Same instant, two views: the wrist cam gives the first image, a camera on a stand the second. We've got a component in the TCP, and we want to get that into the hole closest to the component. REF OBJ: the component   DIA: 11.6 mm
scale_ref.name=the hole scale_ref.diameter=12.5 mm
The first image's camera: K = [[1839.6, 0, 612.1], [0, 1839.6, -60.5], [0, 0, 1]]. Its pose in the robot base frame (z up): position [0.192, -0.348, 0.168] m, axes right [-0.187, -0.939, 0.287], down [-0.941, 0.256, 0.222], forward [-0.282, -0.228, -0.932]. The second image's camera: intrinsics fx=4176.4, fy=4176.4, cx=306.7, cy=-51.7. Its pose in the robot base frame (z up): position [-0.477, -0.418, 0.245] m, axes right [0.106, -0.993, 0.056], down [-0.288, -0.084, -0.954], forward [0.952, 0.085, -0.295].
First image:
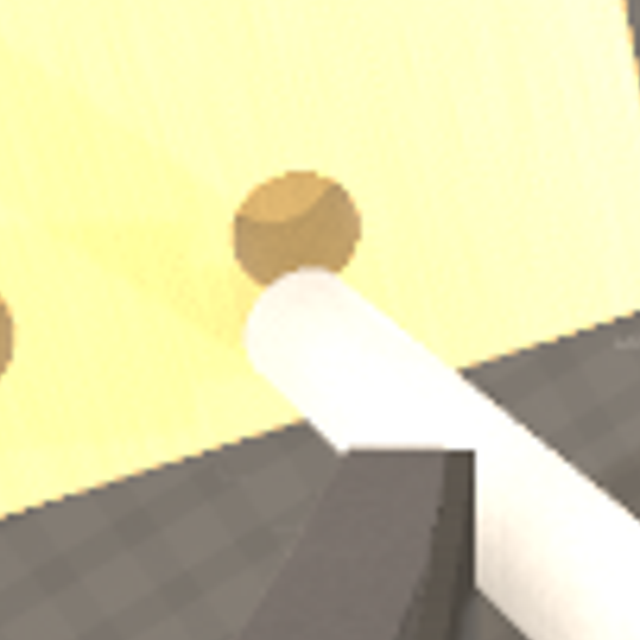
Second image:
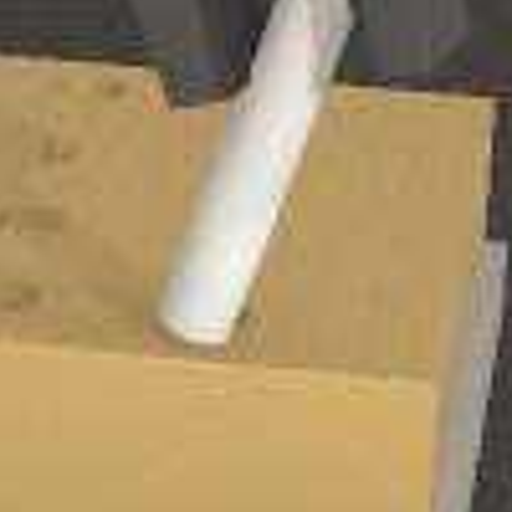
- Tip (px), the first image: (300, 326)
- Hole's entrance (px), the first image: (296, 232)
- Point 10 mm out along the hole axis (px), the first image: (310, 272)
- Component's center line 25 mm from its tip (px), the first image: (424, 436)
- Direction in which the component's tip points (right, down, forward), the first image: [-0.56, -0.21, 0.80]
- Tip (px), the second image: (193, 322)
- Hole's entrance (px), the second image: (213, 314)
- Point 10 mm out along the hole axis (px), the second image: (216, 253)
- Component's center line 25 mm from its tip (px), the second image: (247, 184)
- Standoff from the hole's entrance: 1.9 mm
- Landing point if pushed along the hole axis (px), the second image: (193, 334)
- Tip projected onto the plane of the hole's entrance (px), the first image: (298, 318)

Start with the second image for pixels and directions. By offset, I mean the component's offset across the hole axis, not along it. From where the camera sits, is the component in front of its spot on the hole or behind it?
in front

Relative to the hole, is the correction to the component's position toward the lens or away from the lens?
Away from the lens

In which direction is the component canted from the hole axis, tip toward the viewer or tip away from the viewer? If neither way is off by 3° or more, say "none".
Away

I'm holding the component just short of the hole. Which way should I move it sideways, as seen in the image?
Right.

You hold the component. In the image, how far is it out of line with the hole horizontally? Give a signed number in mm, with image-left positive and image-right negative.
+2.9 mm

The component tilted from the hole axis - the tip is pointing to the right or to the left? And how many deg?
Left, 16°
